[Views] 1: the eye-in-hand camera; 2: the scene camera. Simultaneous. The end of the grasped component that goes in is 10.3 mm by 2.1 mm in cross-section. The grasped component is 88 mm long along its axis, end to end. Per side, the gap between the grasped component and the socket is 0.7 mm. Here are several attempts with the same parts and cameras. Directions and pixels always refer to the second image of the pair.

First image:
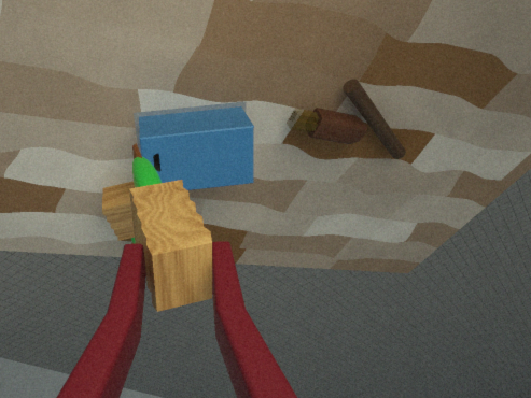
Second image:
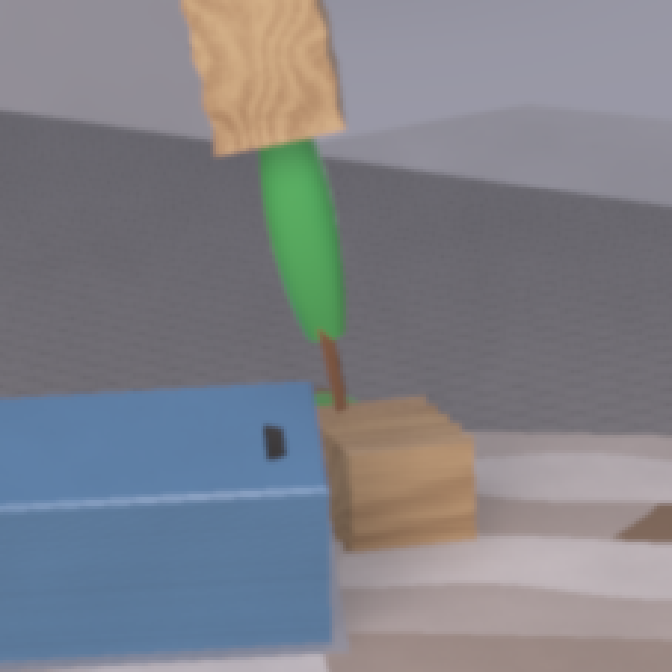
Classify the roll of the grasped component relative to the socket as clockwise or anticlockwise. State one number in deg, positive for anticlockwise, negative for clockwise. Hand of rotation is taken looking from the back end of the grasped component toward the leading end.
-1.8
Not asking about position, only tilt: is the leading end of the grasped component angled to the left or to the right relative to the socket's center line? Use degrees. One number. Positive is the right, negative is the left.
9.9
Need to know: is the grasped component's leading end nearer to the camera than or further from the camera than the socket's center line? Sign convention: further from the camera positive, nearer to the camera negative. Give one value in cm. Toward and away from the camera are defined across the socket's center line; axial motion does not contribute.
-1.6
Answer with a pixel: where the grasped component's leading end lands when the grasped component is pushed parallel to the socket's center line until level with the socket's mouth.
(342, 490)
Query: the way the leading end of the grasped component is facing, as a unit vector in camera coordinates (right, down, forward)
[0.20, 0.82, 0.53]

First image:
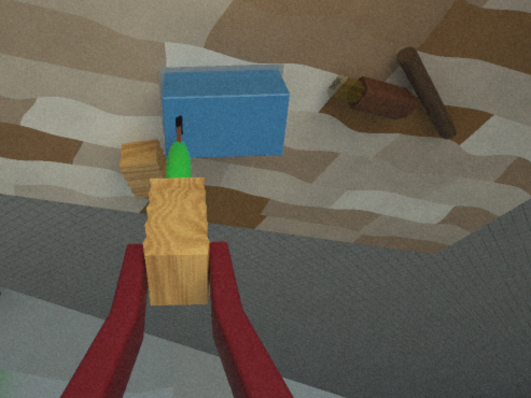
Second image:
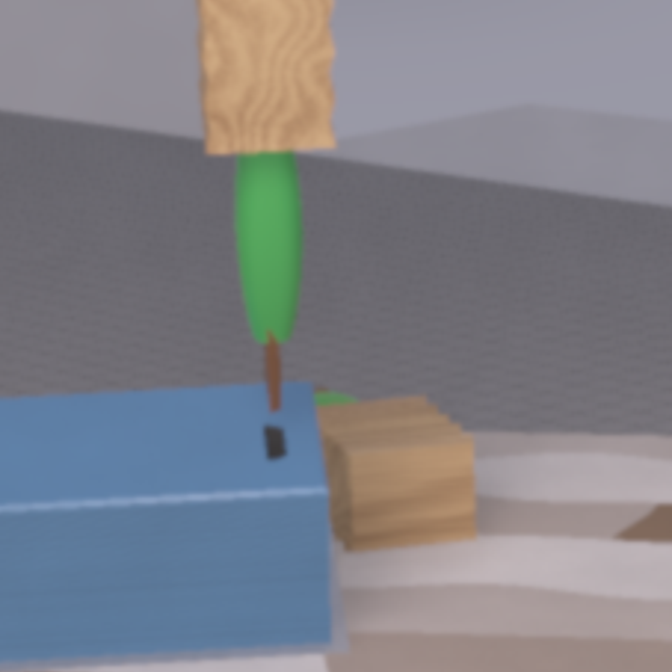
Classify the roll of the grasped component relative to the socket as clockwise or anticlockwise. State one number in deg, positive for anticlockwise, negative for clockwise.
0.0
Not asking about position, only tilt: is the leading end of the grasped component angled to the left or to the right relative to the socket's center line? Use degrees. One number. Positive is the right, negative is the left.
0.0
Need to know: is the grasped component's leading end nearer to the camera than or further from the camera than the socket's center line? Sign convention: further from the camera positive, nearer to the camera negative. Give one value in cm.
0.0
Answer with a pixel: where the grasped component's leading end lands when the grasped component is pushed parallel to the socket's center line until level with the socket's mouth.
(275, 442)
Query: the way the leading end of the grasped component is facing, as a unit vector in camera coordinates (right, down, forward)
[0.03, 0.83, 0.56]
